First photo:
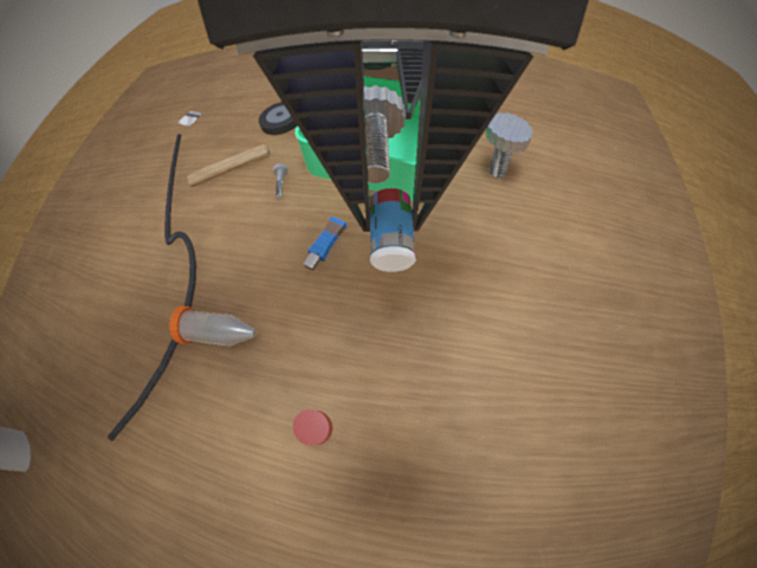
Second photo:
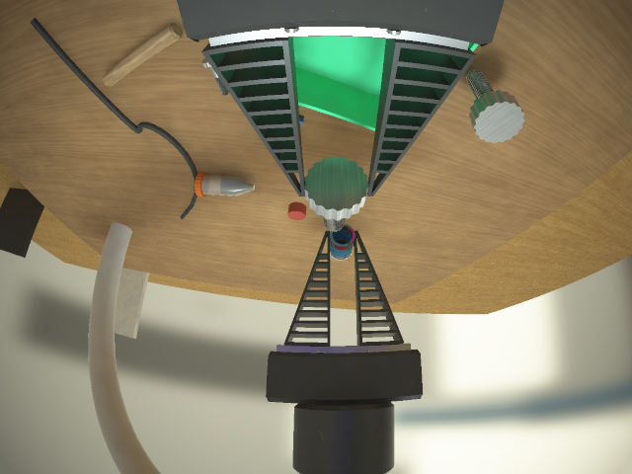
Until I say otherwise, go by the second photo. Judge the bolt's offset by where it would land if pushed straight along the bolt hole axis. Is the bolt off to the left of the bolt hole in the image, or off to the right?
It's off to the left.

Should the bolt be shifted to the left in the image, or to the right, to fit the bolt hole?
It should be shifted to the right.

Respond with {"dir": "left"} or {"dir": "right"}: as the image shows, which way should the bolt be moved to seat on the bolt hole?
{"dir": "right"}

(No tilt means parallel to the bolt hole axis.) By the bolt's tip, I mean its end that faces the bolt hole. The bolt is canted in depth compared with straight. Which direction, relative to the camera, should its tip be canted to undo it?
Toward the camera
